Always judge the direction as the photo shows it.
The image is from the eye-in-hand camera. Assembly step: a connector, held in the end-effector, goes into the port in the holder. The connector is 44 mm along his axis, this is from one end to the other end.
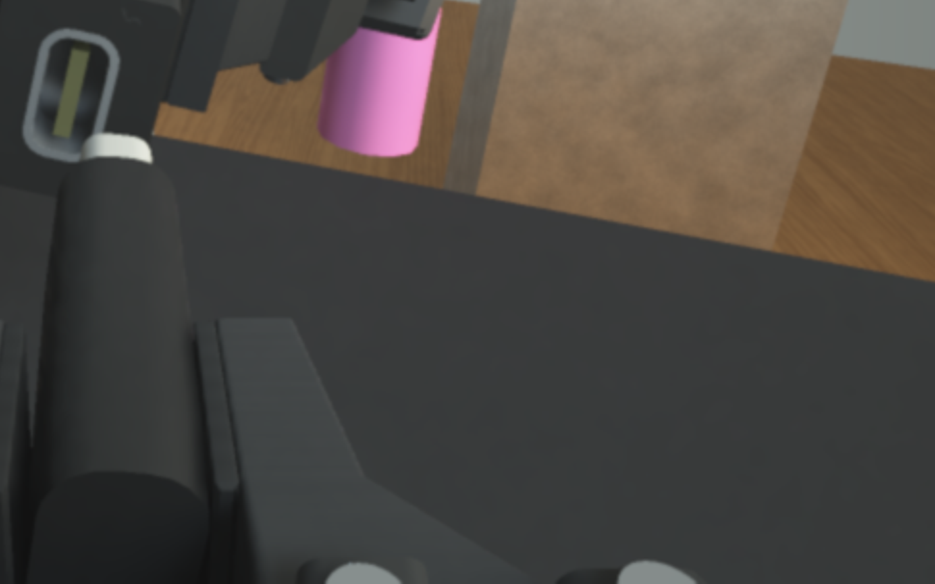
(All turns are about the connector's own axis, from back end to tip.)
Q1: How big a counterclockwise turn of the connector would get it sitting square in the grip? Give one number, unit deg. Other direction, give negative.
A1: 8

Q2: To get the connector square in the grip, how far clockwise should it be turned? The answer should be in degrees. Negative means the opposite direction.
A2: -8

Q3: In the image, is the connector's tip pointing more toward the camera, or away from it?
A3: away
